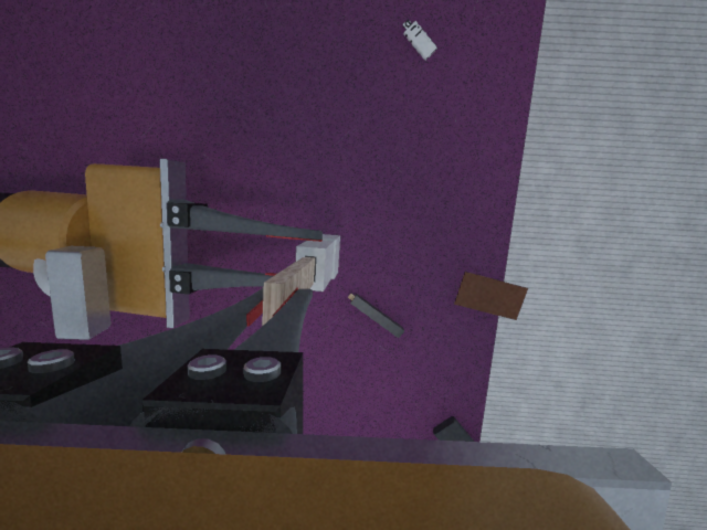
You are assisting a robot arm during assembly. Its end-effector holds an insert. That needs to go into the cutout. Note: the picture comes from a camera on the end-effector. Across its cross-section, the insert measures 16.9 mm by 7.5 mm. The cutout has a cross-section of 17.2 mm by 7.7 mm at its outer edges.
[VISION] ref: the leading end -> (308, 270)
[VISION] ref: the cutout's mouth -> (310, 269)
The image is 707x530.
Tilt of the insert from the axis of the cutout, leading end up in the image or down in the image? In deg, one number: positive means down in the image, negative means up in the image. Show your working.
Leading end at (308, 270)
50 mm back along its center line: (292, 285)
If it were straight, that would be at (287, 291)
The difference has a component of 5.5 px up in the image
At about 1.97 px/mm, that's 5.5 / 1.97 = 2.8 mm
Its rear end leans asin(2.8 / 50) = 3° that way, so its leading end points down in the image
Answer: 3
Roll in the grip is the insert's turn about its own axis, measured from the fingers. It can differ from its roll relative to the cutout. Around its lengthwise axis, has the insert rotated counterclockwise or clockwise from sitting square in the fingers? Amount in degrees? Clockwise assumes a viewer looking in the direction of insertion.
Clockwise, 3°
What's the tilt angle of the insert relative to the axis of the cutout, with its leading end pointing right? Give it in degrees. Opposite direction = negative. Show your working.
Leading end at (308, 270)
50 mm back along its center line: (292, 285)
If it were straight, that would be at (287, 291)
The difference has a component of 5.3 px right
At about 2.0 px/mm, that's 5.3 / 2.0 = 2.6 mm
Its rear end leans asin(2.6 / 50) = 3° that way, so its leading end points left
Answer: -3
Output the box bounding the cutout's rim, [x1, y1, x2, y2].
[303, 255, 316, 282]
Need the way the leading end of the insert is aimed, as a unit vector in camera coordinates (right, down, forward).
[0.03, -0.14, 0.99]
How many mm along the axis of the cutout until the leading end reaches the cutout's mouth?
Can't tell exactly from this far: roughly 0 to 22 mm. A closer look would help.
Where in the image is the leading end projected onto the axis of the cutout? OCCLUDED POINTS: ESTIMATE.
(308, 270)
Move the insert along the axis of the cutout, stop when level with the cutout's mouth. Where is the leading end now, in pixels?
(310, 268)
